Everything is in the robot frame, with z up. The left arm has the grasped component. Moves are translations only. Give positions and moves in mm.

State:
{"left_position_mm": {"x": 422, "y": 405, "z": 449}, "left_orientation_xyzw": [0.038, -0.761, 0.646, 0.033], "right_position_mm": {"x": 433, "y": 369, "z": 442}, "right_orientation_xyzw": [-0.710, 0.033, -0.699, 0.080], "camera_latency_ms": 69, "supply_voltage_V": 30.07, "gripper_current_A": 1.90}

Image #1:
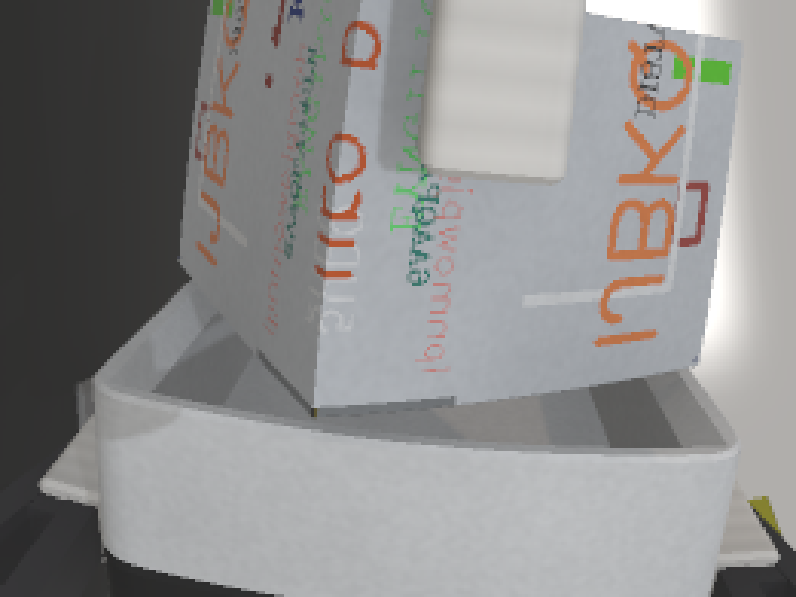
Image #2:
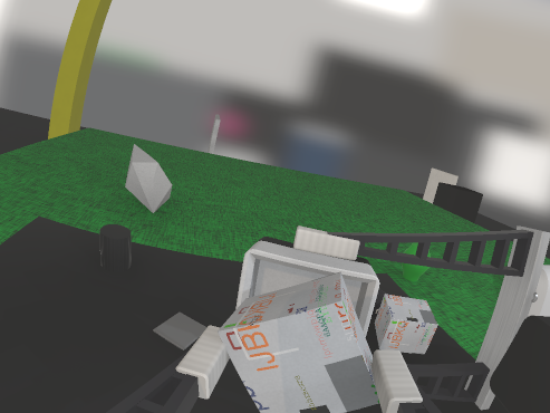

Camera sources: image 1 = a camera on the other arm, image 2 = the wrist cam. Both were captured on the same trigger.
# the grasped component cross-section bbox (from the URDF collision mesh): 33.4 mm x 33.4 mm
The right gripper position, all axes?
{"x": 433, "y": 369, "z": 442}
